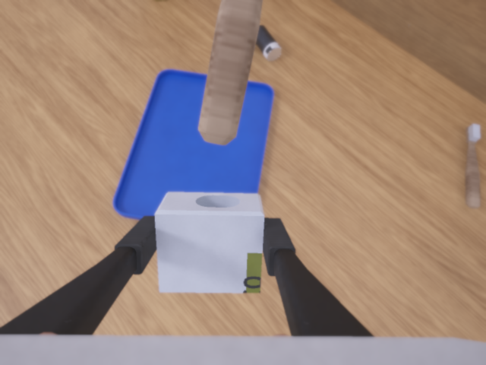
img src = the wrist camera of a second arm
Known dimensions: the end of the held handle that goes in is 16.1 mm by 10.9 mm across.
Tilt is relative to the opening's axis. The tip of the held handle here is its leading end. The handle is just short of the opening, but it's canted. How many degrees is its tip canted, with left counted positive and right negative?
+10°
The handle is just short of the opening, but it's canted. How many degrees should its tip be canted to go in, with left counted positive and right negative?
-10°
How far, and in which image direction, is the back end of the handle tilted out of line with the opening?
10° to the right
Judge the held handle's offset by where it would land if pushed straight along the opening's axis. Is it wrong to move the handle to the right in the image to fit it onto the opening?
No
